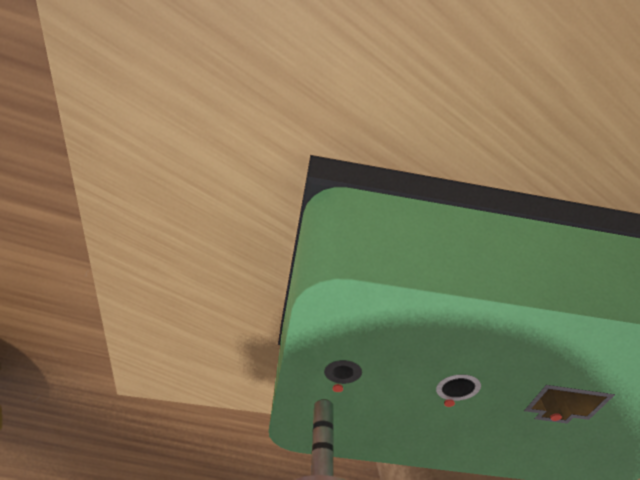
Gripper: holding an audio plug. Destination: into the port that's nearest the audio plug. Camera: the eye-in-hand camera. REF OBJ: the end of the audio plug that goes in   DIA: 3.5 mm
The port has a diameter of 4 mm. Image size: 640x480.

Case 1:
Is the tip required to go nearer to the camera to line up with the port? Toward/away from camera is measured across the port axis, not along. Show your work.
Tip at (323, 402), port at (343, 372)
Gap along the axis ≈ 4.9 mm
Pushed straight in, it lands at (324, 378)
Its miss has a component of 7.1 px further from the camera
Scale that way ≈ 3.29 px/mm
Offset = 7.1 / 3.29 = 2.2 mm
Answer: Yes
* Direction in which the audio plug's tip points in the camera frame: [0.03, -0.62, 0.79]
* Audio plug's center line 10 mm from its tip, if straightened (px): (322, 460)
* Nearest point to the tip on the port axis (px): (343, 395)
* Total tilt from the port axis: 2°
